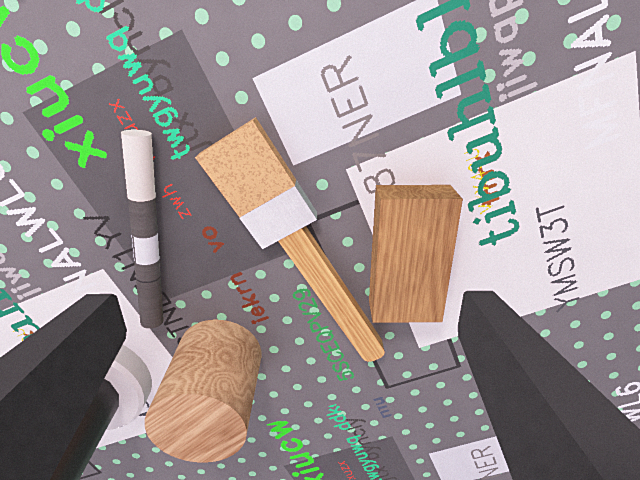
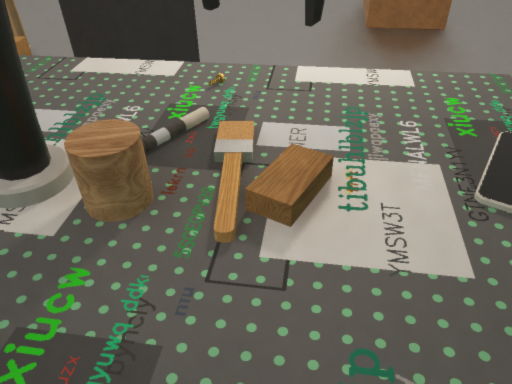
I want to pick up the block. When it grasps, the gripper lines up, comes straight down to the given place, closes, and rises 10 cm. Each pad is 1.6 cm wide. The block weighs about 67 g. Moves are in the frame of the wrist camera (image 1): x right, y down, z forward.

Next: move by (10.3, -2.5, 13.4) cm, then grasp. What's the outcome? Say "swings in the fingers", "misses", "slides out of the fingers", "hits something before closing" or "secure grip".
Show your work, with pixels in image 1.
Open fingertips: (386, 236) and (548, 234)
Their height above the table: 1.6 cm
Way in: a finger hits the block at (379, 252).
Answer: hits something before closing

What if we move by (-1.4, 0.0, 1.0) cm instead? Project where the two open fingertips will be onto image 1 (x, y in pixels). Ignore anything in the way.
(94, 307) and (406, 305)

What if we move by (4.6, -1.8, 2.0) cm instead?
(278, 252) and (568, 249)

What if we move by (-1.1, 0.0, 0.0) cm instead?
(87, 313) and (425, 310)

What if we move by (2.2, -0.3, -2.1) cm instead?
(165, 317) and (577, 313)

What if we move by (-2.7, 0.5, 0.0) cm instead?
(35, 328) and (372, 325)

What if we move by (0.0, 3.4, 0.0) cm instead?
(122, 425) and (460, 423)

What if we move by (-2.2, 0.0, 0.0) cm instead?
(51, 313) and (389, 310)
